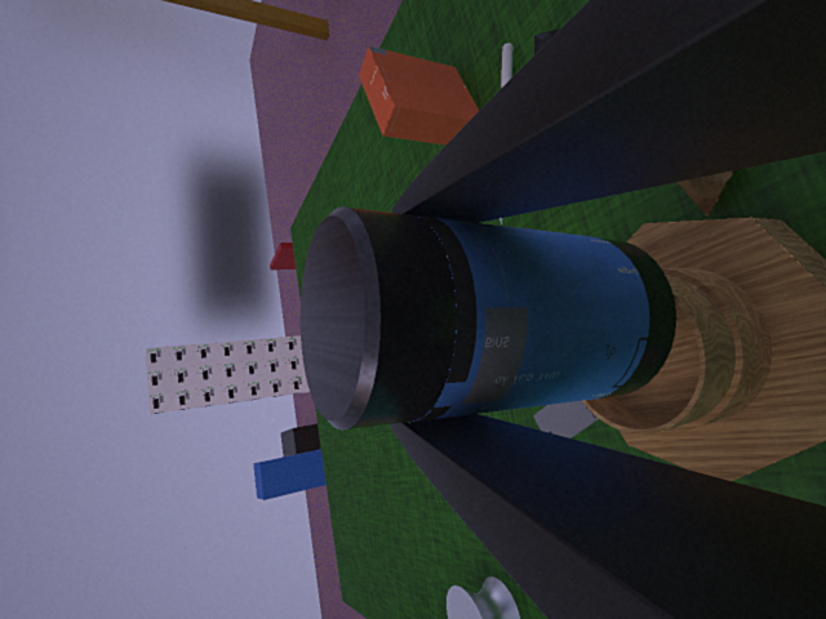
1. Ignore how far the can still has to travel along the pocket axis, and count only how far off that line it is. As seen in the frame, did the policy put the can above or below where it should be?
Above
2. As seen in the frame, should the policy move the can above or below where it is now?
Below
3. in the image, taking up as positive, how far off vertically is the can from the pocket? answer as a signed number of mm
+12 mm
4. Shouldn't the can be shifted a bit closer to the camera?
No
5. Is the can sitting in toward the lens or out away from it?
in
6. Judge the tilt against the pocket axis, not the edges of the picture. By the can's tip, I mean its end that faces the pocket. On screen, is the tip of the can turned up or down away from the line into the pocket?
down
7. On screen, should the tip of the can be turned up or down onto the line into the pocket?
up
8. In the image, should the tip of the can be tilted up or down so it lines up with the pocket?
up
